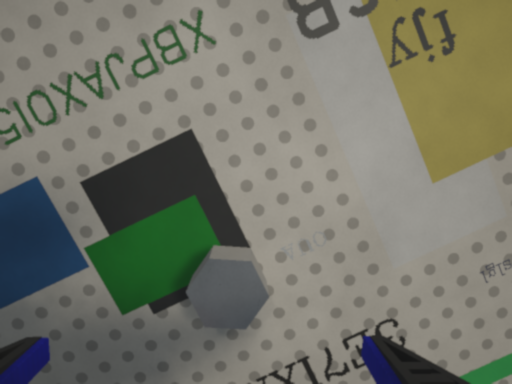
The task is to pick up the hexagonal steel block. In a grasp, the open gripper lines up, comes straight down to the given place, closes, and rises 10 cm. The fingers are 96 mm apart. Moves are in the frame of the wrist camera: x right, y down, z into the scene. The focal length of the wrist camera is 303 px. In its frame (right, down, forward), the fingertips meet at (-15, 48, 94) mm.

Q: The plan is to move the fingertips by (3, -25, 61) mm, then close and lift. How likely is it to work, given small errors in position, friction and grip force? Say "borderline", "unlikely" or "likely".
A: unlikely

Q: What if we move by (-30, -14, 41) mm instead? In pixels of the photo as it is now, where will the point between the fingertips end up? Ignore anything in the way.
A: (155, 269)

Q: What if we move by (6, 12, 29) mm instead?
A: (235, 339)
